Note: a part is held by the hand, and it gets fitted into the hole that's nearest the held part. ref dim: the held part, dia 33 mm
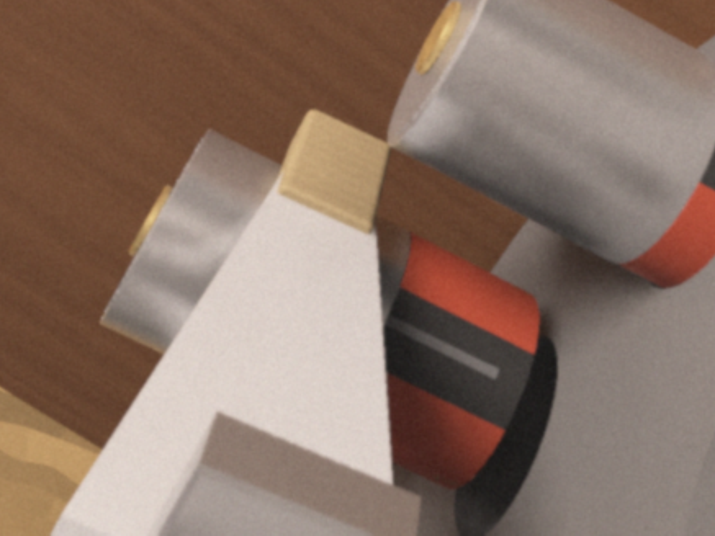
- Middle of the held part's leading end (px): x=489, y=387
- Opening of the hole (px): x=504, y=433
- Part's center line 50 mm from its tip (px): x=217, y=253
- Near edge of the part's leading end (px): x=520, y=401
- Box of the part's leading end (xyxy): [439, 293, 540, 490]
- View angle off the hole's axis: 70°
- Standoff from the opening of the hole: 5.8 mm
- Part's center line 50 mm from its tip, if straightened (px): x=217, y=253
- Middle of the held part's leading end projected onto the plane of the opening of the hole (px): x=519, y=402
